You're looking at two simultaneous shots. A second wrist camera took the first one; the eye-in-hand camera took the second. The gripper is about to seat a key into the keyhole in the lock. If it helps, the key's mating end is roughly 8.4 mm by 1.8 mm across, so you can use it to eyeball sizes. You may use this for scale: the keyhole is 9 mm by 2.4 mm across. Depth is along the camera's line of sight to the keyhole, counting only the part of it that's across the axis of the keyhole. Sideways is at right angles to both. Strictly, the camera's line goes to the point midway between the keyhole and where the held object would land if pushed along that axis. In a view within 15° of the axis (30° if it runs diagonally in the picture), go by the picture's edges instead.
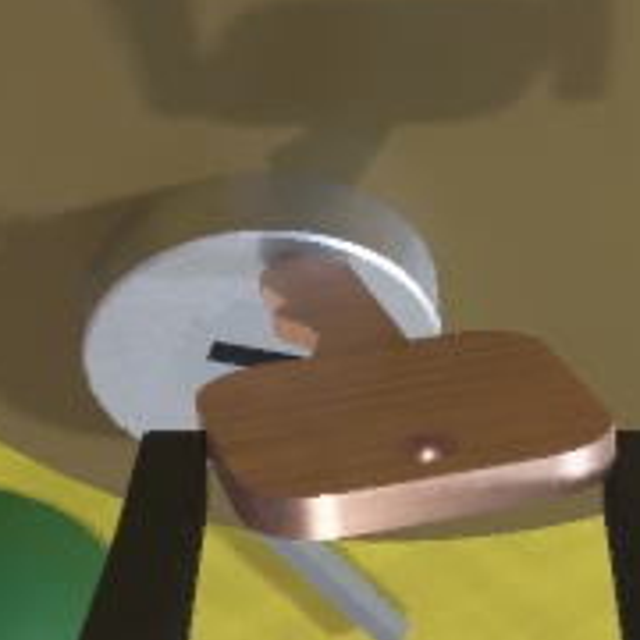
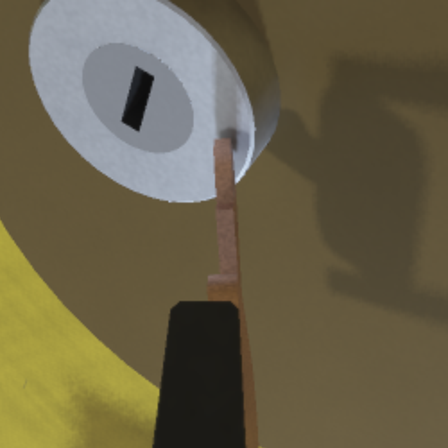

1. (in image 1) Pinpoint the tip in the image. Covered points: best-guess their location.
(287, 270)
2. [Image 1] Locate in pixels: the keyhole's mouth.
(263, 359)
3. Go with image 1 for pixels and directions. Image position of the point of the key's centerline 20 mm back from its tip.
(346, 352)
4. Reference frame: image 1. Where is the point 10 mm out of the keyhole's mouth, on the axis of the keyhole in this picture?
(267, 454)
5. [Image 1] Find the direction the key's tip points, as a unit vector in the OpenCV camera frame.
[-0.25, -0.32, 0.92]
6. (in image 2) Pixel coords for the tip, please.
(223, 145)
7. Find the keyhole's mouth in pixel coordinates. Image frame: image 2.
(137, 99)
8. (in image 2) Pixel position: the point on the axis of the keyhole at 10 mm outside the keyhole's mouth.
(92, 151)
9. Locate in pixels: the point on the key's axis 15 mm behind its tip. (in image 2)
(228, 255)
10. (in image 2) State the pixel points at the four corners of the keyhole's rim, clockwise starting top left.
(135, 65), (154, 76), (139, 132), (121, 121)
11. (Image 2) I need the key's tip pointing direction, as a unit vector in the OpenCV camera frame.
[-0.05, -0.87, 0.48]
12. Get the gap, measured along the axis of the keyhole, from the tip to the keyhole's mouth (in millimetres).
0.8
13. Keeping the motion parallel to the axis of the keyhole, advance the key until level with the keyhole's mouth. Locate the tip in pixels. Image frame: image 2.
(226, 141)
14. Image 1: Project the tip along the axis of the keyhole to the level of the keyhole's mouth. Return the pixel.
(287, 263)
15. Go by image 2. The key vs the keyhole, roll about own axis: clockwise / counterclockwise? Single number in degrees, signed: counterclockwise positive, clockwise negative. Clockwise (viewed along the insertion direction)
19
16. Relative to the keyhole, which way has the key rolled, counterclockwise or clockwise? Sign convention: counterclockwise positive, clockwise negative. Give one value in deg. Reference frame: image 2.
19
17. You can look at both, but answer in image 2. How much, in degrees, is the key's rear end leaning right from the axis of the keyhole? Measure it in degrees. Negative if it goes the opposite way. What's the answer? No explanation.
30
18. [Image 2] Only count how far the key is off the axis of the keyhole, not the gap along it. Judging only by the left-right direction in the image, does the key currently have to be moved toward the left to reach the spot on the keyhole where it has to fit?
Yes
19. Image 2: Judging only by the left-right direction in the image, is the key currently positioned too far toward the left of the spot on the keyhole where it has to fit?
No
